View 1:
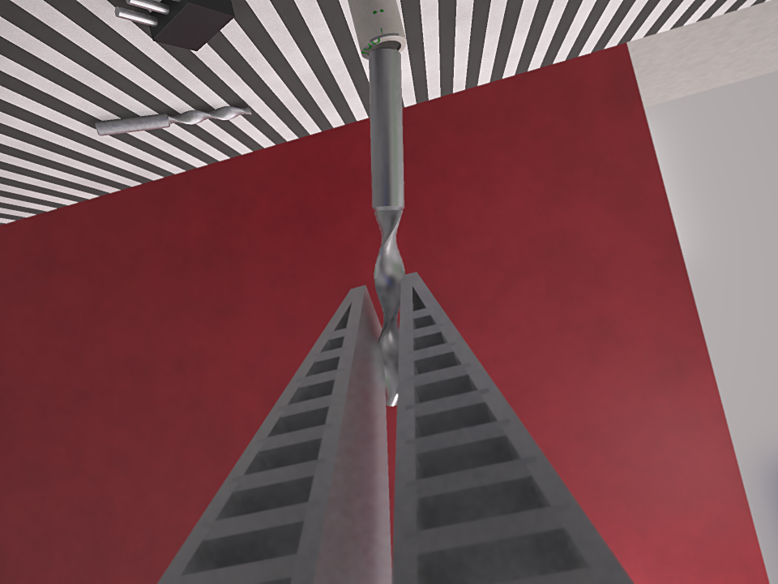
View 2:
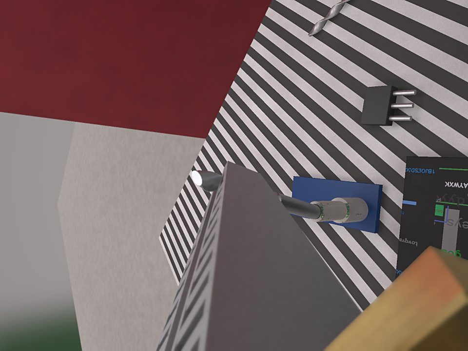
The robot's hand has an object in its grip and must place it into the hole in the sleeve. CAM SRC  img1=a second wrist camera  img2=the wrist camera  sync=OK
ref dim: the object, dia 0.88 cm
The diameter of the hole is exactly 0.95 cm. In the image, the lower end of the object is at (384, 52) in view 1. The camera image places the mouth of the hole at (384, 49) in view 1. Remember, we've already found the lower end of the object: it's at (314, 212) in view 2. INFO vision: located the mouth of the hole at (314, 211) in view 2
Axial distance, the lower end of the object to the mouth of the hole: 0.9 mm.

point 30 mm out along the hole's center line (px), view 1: (411, 156)
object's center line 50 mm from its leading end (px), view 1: (388, 238)
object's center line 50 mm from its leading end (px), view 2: (264, 197)
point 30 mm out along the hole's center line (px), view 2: (280, 213)
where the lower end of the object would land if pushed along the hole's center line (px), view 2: (315, 212)
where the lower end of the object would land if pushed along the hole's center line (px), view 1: (383, 48)
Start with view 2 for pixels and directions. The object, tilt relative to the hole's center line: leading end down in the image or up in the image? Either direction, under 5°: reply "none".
down
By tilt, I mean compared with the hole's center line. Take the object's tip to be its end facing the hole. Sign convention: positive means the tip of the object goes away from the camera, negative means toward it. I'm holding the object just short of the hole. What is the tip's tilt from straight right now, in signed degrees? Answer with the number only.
9
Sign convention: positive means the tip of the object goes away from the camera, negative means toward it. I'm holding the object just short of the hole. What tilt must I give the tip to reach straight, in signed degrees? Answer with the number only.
-9
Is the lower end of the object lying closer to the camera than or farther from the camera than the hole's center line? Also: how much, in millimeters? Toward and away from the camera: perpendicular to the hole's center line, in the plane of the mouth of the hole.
closer, 0.6 mm
